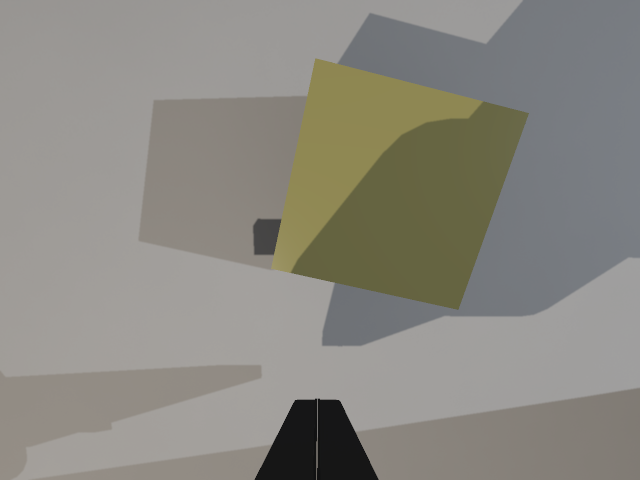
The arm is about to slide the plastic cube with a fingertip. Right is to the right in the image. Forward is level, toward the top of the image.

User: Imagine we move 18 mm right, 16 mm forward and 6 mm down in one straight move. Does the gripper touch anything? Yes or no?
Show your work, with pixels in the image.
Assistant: Path of the gripper's tip: [317, 404] to [371, 352]
Height above the table: 26 mm to 20 mm
Nothing is in the way.
Answer: No

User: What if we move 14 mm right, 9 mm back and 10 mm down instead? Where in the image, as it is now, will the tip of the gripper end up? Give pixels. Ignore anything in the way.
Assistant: [356, 407]

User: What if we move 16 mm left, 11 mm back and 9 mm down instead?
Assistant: [275, 413]
